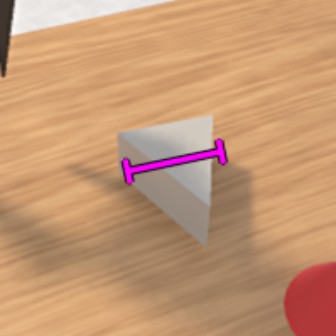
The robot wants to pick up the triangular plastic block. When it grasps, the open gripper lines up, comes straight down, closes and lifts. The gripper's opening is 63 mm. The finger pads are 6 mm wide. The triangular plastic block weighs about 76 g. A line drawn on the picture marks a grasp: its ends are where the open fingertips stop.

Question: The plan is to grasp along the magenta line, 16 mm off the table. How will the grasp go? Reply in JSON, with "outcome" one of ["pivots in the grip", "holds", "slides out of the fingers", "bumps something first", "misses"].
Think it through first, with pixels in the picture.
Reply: Open fingertips: [127, 171] and [221, 151]
Way in: clear.
The fingers overlap it by 18 mm from their tips.
Width at the pads: 53 mm
Once gripped, the pads press on it about 20° from head-on.
Weight: about 76 g
Center of mass: [178, 169], 9 mm horizontally from the middle of where it's gripped
The pads can hold that.
Answer: {"outcome": "holds"}
